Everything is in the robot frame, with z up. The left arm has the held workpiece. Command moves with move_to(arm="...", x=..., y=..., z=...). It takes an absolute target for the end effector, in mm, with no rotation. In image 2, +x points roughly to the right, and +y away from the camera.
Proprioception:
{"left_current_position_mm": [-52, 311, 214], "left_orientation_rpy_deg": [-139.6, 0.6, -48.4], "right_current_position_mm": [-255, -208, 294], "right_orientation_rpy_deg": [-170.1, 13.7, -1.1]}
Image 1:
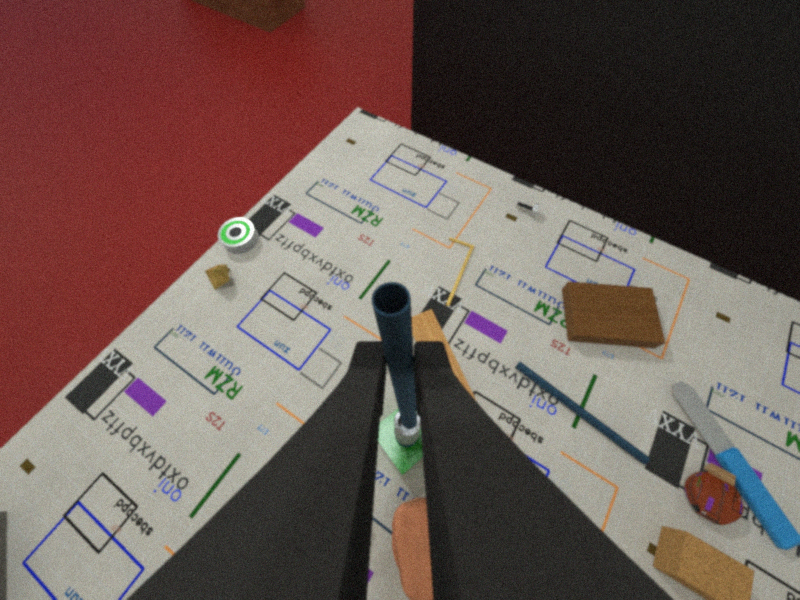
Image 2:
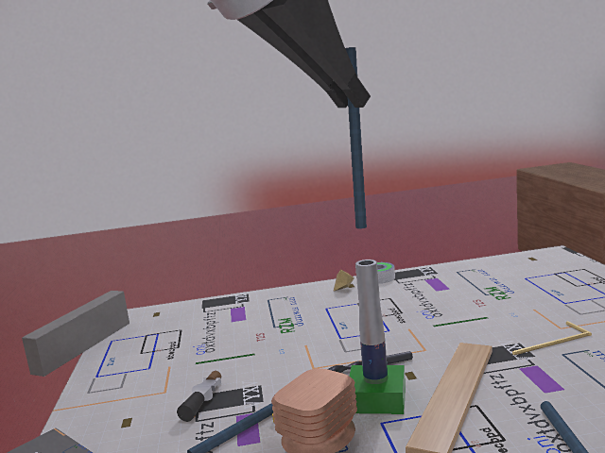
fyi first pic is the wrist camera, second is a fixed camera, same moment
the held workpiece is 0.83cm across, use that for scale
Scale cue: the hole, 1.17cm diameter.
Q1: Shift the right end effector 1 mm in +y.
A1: move_to(arm="right", x=-255, y=-207, z=294)
